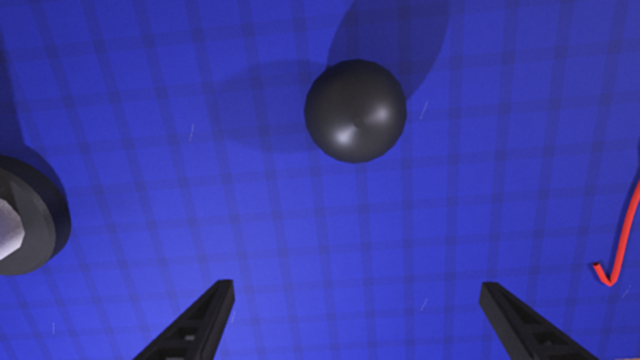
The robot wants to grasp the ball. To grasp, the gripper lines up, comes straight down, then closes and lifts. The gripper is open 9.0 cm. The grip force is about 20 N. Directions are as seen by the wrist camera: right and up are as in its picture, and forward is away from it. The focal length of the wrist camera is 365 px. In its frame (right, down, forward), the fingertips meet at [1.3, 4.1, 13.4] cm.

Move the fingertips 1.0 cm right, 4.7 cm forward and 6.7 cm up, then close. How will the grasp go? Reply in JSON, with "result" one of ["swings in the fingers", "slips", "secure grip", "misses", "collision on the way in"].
{"result": "misses"}
